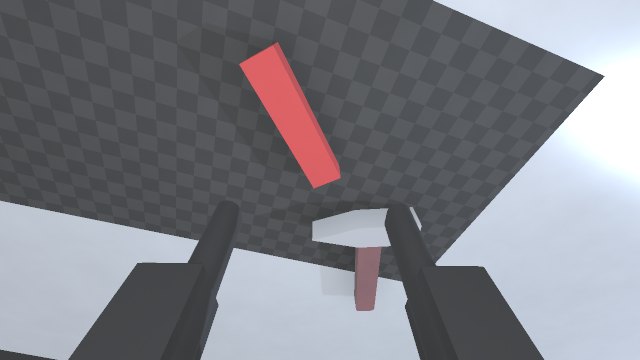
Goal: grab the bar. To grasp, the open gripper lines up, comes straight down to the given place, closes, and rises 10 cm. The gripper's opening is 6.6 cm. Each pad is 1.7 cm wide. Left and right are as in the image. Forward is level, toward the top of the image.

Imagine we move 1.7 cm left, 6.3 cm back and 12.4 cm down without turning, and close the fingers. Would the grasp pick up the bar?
No
